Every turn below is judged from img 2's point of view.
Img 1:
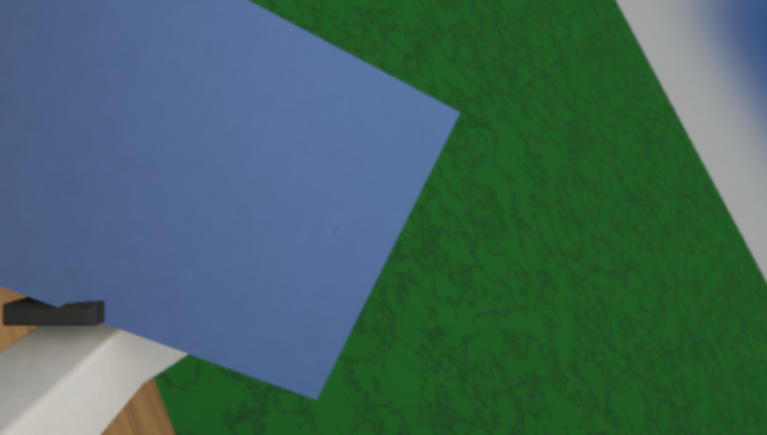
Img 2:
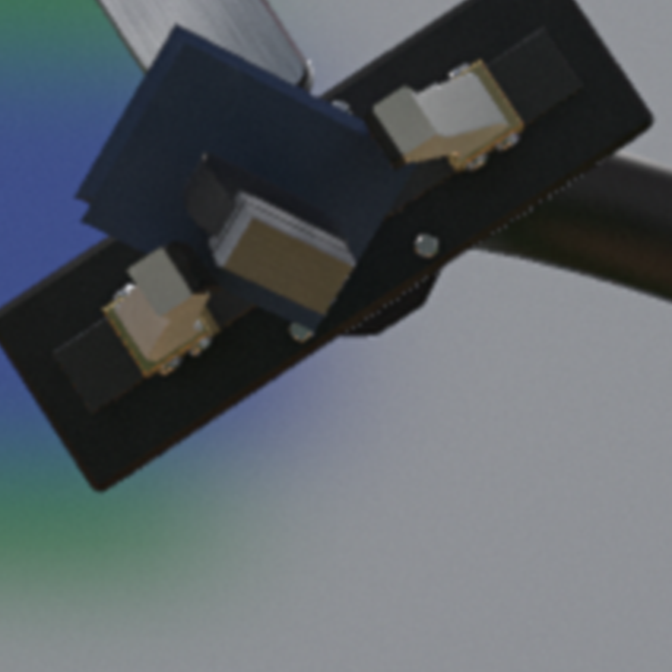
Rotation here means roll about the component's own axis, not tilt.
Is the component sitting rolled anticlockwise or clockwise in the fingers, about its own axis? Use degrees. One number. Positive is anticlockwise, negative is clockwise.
27.1
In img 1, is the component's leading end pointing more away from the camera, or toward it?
Away
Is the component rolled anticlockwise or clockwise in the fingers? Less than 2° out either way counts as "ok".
Anticlockwise
